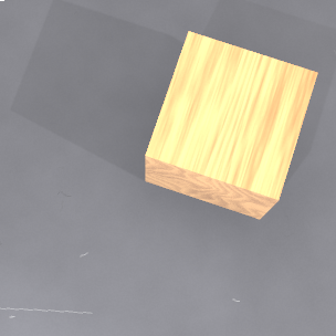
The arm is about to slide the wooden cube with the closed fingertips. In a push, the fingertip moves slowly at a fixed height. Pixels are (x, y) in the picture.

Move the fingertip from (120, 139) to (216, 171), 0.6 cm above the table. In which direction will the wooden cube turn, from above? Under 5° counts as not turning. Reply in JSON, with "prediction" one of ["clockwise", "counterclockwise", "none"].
{"prediction": "counterclockwise"}
